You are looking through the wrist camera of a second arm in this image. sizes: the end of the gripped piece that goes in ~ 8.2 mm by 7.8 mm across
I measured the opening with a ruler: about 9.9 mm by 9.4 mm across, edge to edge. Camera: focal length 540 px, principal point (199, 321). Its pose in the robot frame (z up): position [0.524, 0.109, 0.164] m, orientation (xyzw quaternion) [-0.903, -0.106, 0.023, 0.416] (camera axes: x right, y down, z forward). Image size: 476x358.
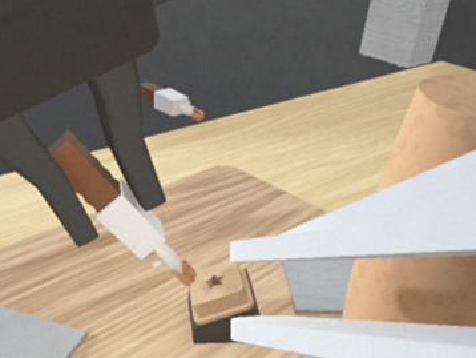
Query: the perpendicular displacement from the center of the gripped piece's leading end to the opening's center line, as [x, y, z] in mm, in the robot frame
[7.2, 4.9, 3.3]
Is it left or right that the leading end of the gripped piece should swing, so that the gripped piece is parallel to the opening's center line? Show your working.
Leading end at (191, 280)
50 mm back along its center line: (111, 199)
If it were straight, that would be at (146, 180)
The difference has a component of 40.9 px left
At about 2.67 px/mm, that's 40.9 / 2.67 = 15.3 mm
Its tail end leans asin(15.3 / 50) = 18° that way, so its leading end points right
=> left
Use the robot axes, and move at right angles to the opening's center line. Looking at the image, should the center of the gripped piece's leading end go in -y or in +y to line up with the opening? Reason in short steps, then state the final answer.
Move right ≈ 9.2 mm, along [0.83, 0.41, 0.36]
Move away from the camera ≈ 1.2 mm, along [-0.42, 0.90, -0.05]
y: 9.2 × 0.41 + 1.2 × 0.9 = 4.9 mm
=> +y
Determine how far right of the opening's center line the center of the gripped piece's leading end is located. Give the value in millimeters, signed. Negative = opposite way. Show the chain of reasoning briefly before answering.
Leading end at (191, 280), opening at (214, 281)
Gap along the axis ≈ 5.9 mm
Pushed straight in, it lands at (196, 291)
Its miss has a component of 21.0 px left
Scale that way ≈ 2.29 px/mm
Offset = 21.0 / 2.29 = 9.2 mm
=> -9.2
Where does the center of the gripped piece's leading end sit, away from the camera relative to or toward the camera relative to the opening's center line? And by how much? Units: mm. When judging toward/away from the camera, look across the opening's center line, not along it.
1.2 mm toward
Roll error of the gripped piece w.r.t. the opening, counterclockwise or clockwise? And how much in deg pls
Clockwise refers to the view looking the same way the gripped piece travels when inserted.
Can't tell exactly from this view: probably between 18° clockwise and 10° counterclockwise. I'd look again from closer, or from another side.
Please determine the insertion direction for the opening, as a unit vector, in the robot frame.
[0.35, 0.11, -0.93]
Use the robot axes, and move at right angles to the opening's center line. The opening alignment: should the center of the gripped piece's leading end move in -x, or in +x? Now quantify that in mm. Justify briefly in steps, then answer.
Move right ≈ 9.2 mm, along [0.83, 0.41, 0.36]
Move away from the camera ≈ 1.2 mm, along [-0.42, 0.90, -0.05]
x: 9.2 × 0.83 + 1.2 × -0.42 = 7.1 mm
=> 7.1 mm +x
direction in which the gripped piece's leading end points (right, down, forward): [0.60, 0.57, 0.56]
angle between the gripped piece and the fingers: 17°
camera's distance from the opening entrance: 23.7 cm
